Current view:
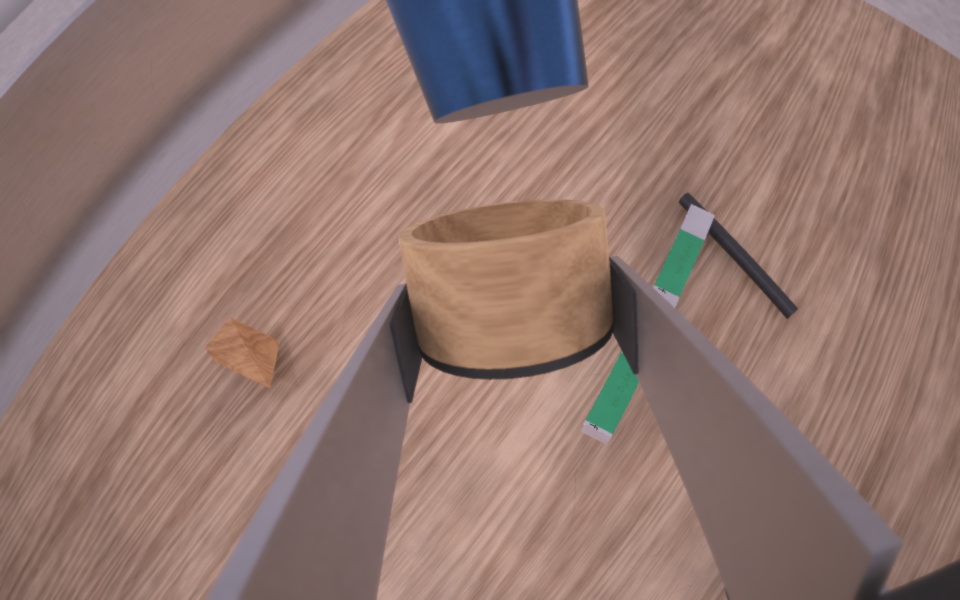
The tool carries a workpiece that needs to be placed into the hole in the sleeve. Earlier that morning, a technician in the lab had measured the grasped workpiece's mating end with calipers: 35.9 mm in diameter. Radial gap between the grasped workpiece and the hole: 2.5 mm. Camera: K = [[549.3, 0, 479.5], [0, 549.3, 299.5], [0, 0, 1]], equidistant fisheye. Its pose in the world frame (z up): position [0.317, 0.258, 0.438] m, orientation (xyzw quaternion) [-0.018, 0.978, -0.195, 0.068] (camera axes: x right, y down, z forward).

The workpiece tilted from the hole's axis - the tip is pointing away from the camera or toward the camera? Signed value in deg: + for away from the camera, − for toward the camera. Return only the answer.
-4
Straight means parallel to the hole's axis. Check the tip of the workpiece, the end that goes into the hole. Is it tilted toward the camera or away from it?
Toward the camera
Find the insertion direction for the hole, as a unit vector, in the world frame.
[-0.10, 0.73, -0.67]
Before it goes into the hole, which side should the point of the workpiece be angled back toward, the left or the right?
It should be angled back toward the left.
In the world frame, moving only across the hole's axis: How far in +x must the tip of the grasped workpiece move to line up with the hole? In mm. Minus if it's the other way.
5.2
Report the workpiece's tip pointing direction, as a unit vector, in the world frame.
[-0.21, 0.76, -0.61]
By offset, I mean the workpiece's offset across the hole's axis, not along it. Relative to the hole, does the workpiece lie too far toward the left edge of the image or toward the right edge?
It lies too far toward the right edge.
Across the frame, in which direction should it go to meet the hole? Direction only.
left
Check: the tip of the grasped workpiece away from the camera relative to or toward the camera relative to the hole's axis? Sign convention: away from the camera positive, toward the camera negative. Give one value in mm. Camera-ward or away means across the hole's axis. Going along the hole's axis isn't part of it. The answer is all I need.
4.3
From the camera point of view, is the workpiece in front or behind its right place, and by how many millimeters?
Behind, 4.3 mm
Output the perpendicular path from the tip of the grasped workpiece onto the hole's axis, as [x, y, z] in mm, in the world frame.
[5.2, 3.7, 3.2]
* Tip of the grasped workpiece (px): (511, 104)
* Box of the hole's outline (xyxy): [412, 201, 591, 242]
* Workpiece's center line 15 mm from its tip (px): (495, 41)
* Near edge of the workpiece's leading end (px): (511, 95)
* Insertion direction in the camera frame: [0.14, 0.94, 0.32]
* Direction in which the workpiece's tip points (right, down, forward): [0.24, 0.94, 0.24]
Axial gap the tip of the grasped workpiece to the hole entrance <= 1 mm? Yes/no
No
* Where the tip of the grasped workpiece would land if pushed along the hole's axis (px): (525, 212)
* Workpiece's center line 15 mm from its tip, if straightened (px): (502, 39)
